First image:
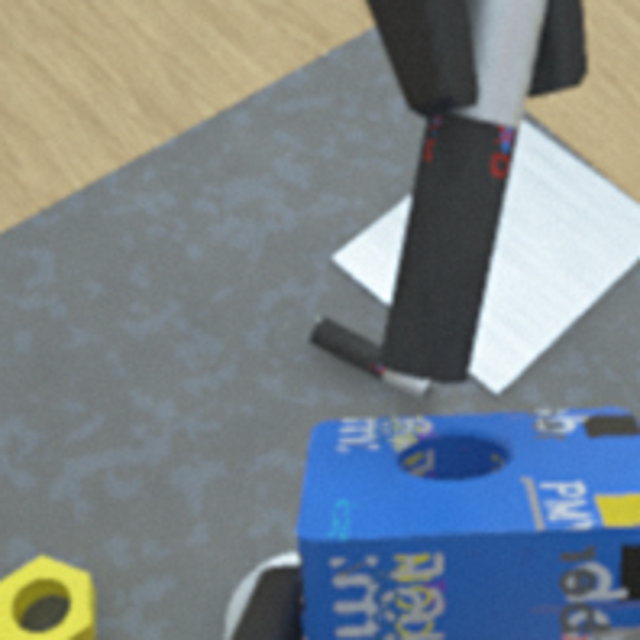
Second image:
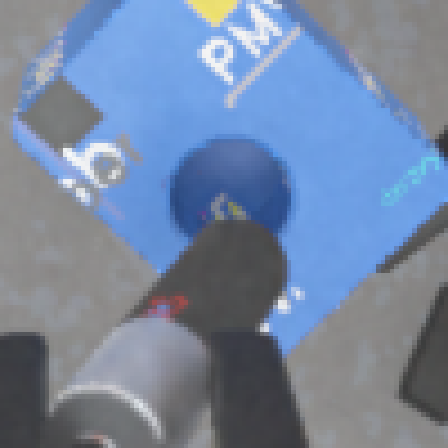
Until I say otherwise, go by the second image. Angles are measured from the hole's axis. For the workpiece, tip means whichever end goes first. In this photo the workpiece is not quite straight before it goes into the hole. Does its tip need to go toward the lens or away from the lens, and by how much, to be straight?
Toward the lens, 4.4°
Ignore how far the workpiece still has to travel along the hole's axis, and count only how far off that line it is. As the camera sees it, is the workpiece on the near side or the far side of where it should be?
the far side
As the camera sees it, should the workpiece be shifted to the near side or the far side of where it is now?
the near side
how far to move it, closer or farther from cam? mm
closer, 4.2 mm
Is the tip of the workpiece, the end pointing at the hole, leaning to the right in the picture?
Yes
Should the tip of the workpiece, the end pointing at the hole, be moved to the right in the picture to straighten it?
No
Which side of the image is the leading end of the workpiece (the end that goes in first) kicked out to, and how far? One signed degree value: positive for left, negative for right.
-17.6°
